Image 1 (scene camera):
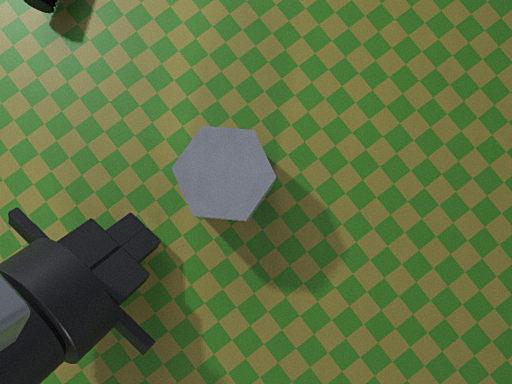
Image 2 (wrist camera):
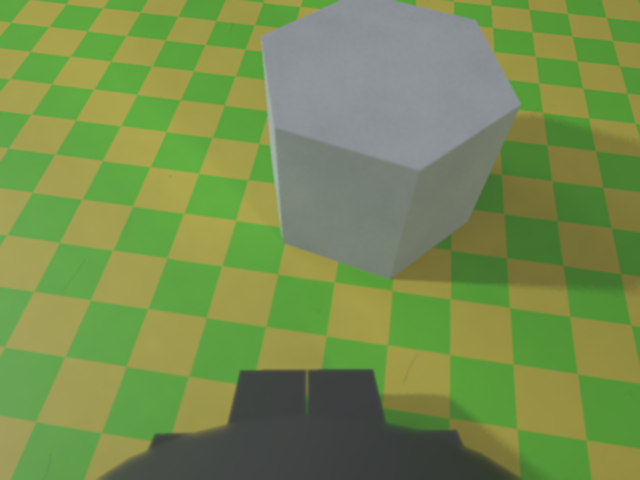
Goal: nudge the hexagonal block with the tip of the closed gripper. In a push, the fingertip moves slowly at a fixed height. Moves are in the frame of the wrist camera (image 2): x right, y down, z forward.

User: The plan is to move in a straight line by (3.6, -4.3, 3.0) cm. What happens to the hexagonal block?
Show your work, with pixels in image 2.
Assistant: The push goes from (306, 384) to (443, 192).
In image 2, it goes mostly up.
The center of mass is at (374, 137). Projected to the push's height, it's at (369, 170).
The push's line passes right of the center of mass.
Pushing up, right of the center of mass, turns it counterclockwise.
Answer: It slides, and turns counterclockwise by about 35° (seen from above).
